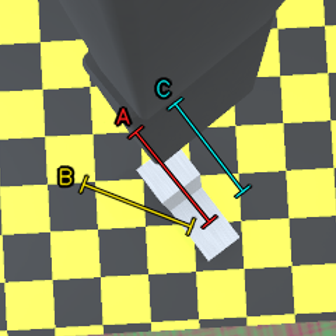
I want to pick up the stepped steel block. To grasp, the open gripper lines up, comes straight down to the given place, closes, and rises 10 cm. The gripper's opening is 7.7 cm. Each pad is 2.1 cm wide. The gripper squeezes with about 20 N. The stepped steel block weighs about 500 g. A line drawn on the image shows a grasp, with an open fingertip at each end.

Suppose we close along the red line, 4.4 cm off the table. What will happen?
It's held firmly, and lifts cleanly.
